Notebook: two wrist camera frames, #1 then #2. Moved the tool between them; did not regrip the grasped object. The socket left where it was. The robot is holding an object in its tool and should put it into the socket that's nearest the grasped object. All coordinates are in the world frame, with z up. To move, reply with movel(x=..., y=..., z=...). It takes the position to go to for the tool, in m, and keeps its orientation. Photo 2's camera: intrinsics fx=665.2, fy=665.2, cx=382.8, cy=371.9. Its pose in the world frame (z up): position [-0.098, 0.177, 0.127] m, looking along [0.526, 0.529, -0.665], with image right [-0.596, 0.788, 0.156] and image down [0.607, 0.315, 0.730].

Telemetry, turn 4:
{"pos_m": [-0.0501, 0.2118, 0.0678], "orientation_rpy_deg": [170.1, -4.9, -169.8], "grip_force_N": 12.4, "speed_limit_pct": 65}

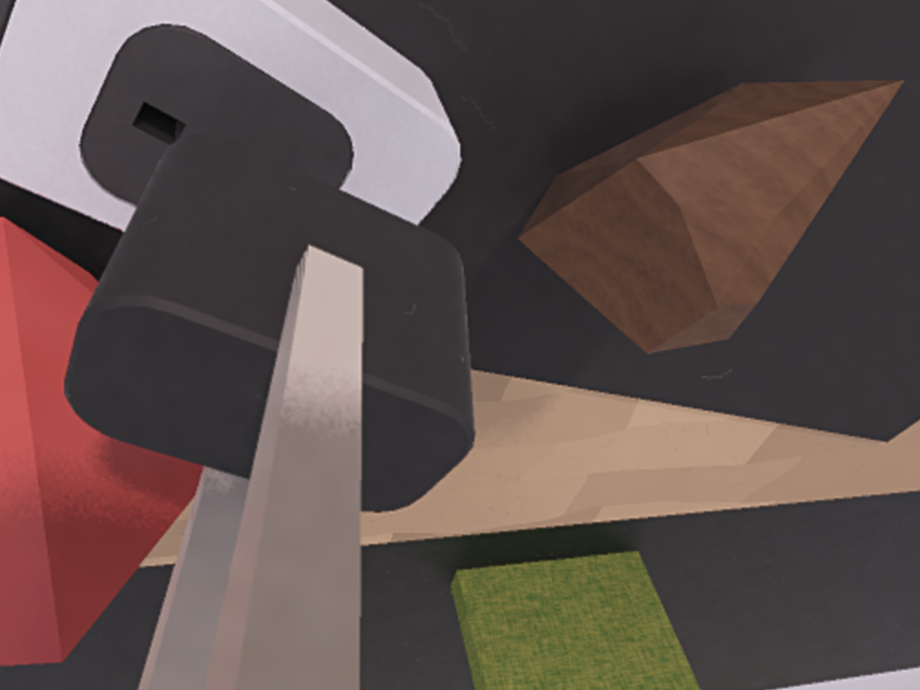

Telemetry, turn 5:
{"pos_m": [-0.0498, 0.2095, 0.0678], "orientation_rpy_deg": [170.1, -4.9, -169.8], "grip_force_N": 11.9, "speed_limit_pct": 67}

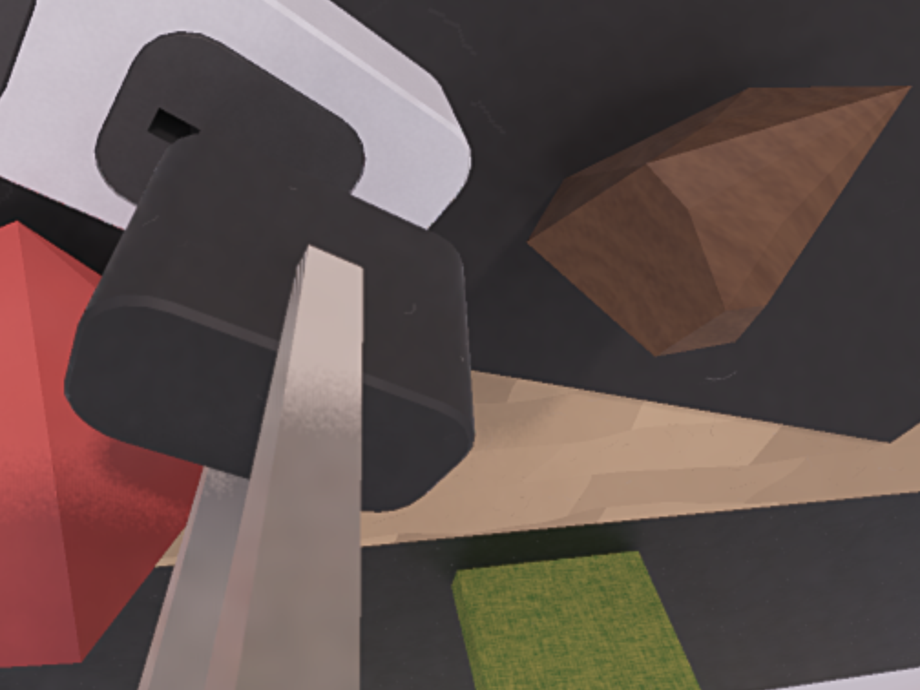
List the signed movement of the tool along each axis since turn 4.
[0.0003, -0.0023, 0.0000]
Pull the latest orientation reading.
[170.1, -4.9, -169.8]
